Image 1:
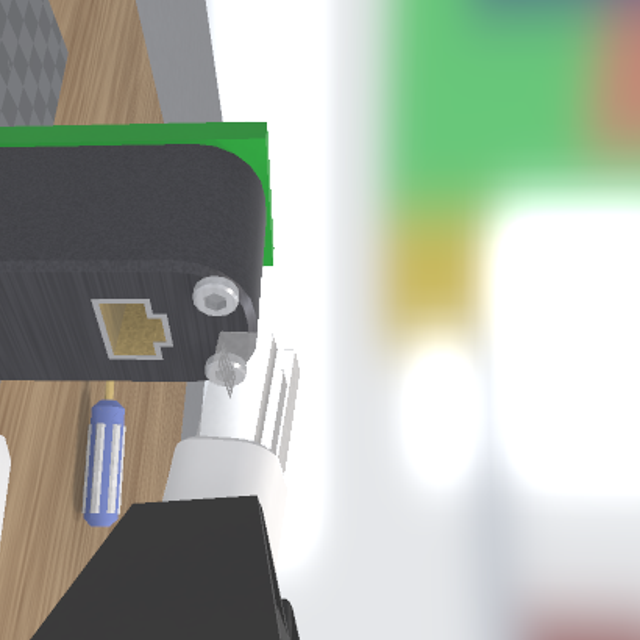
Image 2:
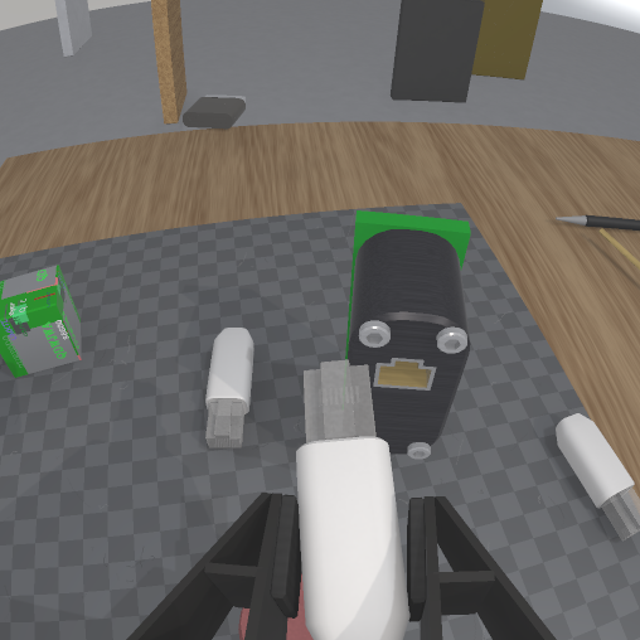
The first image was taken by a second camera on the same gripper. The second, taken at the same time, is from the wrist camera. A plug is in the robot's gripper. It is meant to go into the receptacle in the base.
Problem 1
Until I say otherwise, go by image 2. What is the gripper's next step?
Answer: Swing the plug's back end 7.5 degrees to the left and 7.1 degrees nearer to the camera, pivoting on its tip. Roll it 5.9 degrees clockwise, as seen from its back end. Shift the plug 14.0 mm to the right and 23.4 mm further from the camera. Then slide it straight in.
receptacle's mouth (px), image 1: (128, 330)
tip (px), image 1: (255, 357)
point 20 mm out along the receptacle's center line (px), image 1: (104, 433)
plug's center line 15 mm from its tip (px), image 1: (234, 466)
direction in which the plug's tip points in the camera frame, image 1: [0.16, -0.82, 0.56]
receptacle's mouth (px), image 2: (404, 376)
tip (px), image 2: (336, 376)
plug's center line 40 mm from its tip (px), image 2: (356, 598)
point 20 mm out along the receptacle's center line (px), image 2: (404, 448)
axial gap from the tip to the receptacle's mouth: 19.0 mm
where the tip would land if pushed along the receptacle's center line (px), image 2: (343, 304)
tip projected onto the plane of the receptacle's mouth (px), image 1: (263, 256)
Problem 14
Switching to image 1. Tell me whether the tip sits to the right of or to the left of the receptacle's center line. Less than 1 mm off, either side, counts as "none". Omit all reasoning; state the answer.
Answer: right
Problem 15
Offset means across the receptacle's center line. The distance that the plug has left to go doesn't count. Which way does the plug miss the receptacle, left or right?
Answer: right
